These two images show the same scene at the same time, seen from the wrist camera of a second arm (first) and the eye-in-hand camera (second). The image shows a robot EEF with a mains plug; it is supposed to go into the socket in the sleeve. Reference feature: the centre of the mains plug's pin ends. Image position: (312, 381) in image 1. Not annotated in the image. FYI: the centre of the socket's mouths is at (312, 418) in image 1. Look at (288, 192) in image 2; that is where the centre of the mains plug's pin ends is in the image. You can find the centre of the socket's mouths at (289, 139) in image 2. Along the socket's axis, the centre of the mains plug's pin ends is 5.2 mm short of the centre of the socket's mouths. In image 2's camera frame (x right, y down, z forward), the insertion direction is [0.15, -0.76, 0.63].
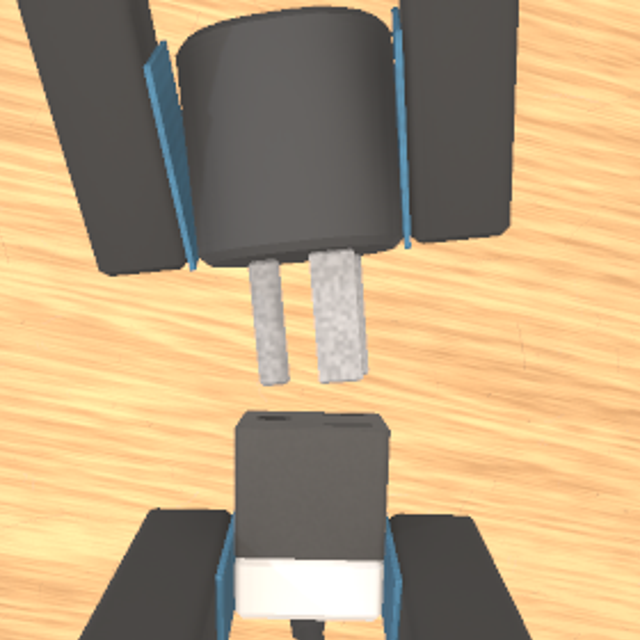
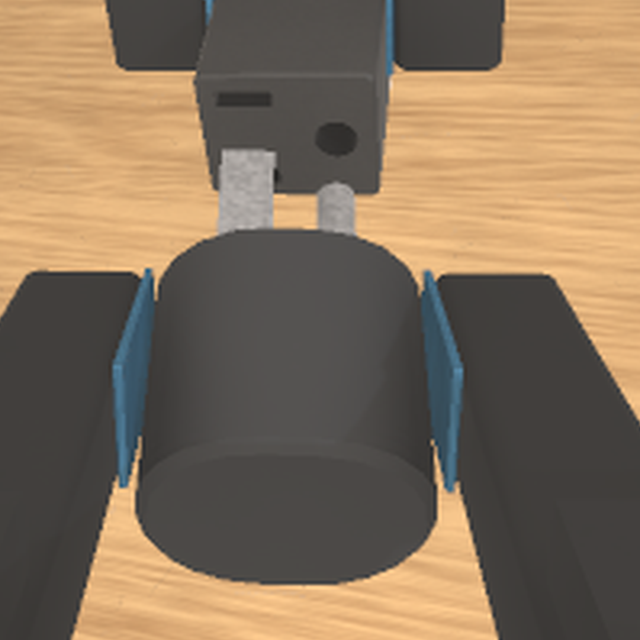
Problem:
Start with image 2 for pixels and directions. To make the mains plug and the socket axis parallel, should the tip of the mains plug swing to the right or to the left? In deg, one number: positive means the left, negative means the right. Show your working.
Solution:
Tip at (288, 192)
30 mm back along its center line: (286, 386)
If it were straight, that would be at (256, 384)
The difference has a component of 30.3 px to the right
At about 9.19 px/mm, that's 30.3 / 9.19 = 3.3 mm
Its rear end leans asin(3.3 / 30) = 6° that way, so its tip points to the left
Answer: -6

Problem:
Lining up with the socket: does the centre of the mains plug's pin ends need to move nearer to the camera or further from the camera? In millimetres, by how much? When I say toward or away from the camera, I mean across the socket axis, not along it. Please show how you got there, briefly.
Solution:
Image 2: tip at (288, 192), socket at (289, 139)
Image 1: tip at (312, 381), socket at (312, 418)
Let g be the gap along the axis, d the offset away from image 2's camera, and s the offset to the right in image 2
s ≈ 1.0 mm
In image 2 it looks 6.5 mm out along the axis: 0.67 g + 0.74 d = 6.5
In image 1 it looks 5.7 mm out along the axis: 0.99 g + 0.12 d + 0.02 s = 5.7
Solving: g = 5.2 mm, d = 4.0 mm
Answer: nearer, 4.0 mm

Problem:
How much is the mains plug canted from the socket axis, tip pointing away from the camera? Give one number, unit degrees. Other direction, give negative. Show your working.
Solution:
Tip at (288, 192)
30 mm back along its center line: (286, 386)
If it were straight, that would be at (256, 384)
The difference has a component of 2.1 px nearer to the camera
At about 5.5 px/mm, that's 2.1 / 5.5 = 0.4 mm
Its rear end leans asin(0.4 / 30) = 1° that way, so its tip points further from the camera
Answer: +1

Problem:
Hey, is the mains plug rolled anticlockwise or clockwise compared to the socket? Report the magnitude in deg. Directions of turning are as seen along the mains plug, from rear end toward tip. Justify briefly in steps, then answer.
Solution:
Across its tip, its midline runs from (222, 190) to (353, 194)
Matched to the socket, that would run from (223, 196) to (354, 188)
So it's rolled about 8° clockwise
Answer: clockwise, 8°

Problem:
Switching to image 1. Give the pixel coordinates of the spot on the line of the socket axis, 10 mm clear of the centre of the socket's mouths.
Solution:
(314, 351)

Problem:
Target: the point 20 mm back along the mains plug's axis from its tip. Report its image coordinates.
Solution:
(300, 245)

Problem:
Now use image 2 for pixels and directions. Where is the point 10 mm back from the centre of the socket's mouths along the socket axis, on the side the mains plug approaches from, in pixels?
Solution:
(279, 195)

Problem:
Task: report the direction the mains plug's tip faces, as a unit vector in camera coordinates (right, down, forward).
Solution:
[0.04, -0.77, 0.64]

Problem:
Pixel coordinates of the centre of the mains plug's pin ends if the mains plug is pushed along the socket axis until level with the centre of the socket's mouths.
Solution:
(292, 164)

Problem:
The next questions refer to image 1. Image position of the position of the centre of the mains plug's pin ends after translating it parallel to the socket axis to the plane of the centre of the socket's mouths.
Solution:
(311, 415)
